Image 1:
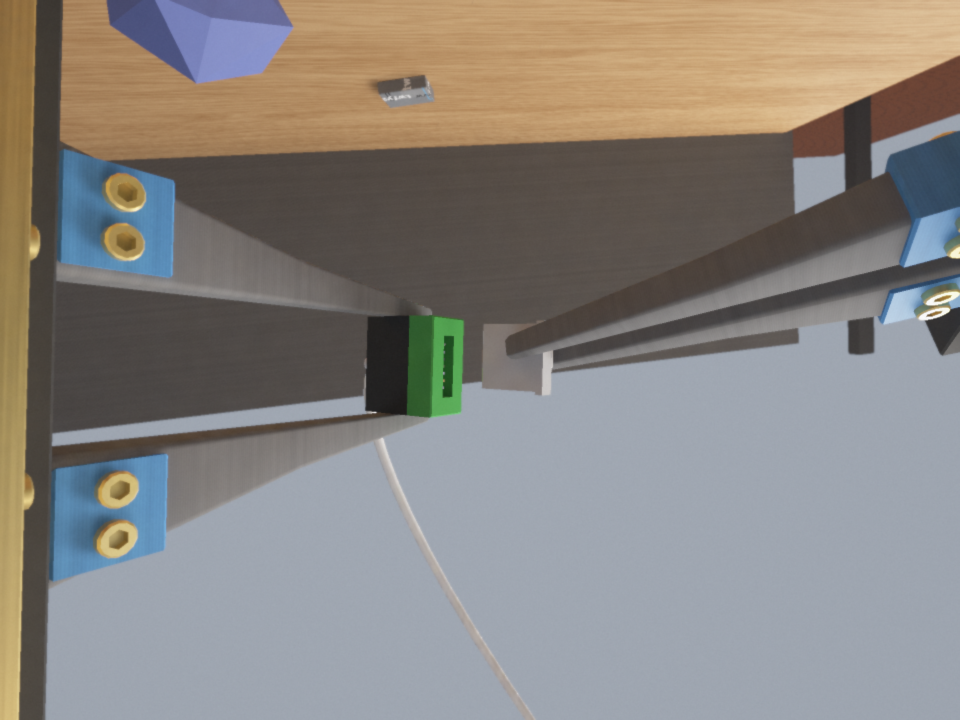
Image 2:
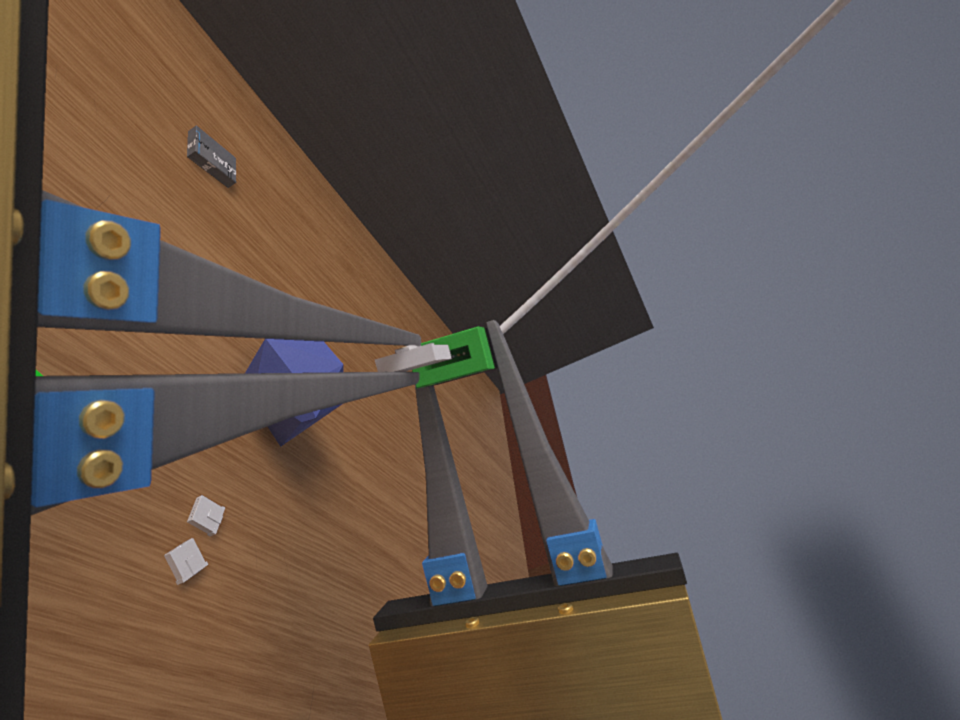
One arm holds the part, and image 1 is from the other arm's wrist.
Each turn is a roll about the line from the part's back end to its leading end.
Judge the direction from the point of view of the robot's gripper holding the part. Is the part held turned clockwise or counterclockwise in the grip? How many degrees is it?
counterclockwise, 18 deg

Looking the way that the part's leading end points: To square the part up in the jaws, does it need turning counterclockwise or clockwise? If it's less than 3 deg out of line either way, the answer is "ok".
clockwise

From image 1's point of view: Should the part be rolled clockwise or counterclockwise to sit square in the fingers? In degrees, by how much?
clockwise, 18 deg

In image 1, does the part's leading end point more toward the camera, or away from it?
away

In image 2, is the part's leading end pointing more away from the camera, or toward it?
away
